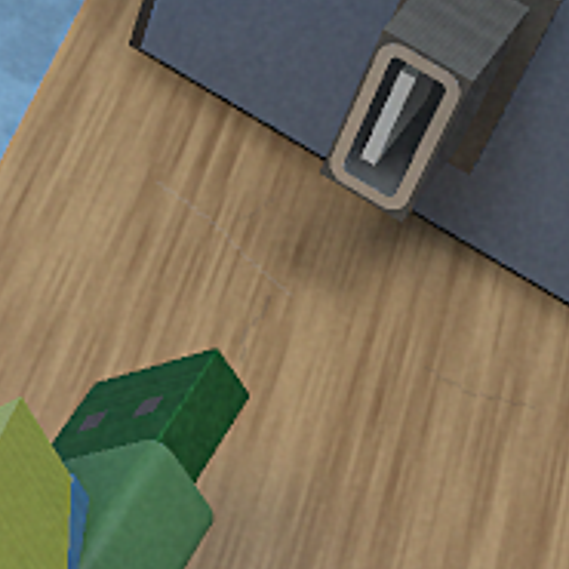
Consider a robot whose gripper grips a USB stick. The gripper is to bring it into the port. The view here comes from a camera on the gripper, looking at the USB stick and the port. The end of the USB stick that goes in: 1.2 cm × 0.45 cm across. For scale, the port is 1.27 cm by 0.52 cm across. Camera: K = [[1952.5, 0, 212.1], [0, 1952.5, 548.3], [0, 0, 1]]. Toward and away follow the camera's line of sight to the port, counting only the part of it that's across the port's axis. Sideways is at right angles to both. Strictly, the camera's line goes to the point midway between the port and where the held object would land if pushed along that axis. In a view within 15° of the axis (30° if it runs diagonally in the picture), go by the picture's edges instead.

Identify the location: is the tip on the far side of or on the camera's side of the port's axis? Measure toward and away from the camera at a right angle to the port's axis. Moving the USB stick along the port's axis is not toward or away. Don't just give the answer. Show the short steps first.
Tip at (171, 388), port at (393, 129)
Gap along the axis ≈ 37.7 mm
Pushed straight in, it lands at (382, 128)
Its miss has a component of 6.5 px away from the camera
Scale that way ≈ 9.77 px/mm
Offset = 6.5 / 9.77 = 0.7 mm
Answer: Far side
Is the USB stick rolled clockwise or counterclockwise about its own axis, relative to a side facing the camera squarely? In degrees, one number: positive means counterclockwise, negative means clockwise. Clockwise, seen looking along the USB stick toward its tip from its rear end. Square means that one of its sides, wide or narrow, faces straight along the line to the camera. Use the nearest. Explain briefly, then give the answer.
Across its tip, its midline runs from (154, 363) to (188, 412)
Square to the camera, that would run from (145, 370) to (198, 406)
So it's rolled about 30° clockwise
Answer: -30
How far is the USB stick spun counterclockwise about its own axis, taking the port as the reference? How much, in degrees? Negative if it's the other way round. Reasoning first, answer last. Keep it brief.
Across its tip, its midline runs from (154, 363) to (188, 412)
Matched to the port, that would run from (144, 373) to (199, 403)
So it's rolled about 38° clockwise
Answer: -38
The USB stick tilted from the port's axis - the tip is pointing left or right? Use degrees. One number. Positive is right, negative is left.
-4
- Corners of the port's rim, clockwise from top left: (393, 54), (448, 86), (392, 199), (340, 169)
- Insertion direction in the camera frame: [0.45, -0.62, 0.64]
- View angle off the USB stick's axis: 48 degrees
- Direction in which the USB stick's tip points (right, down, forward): [0.40, -0.66, 0.63]
